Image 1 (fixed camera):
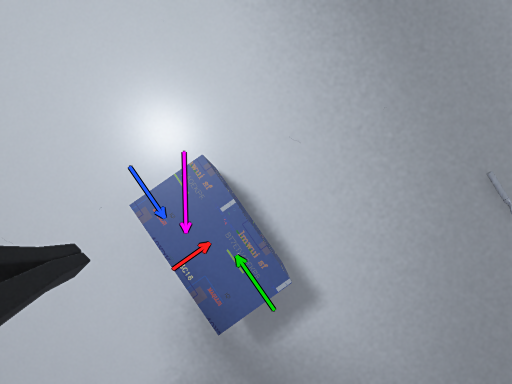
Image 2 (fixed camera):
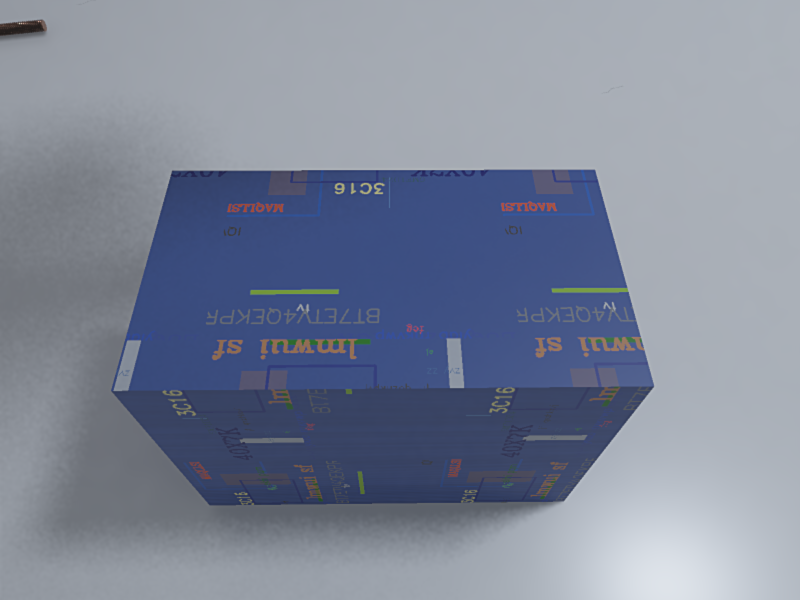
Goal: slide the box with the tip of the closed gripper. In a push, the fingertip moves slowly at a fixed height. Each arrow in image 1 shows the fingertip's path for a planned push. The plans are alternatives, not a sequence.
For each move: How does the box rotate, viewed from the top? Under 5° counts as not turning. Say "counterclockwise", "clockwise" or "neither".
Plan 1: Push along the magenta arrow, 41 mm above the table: counterclockwise
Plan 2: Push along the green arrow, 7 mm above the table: neither
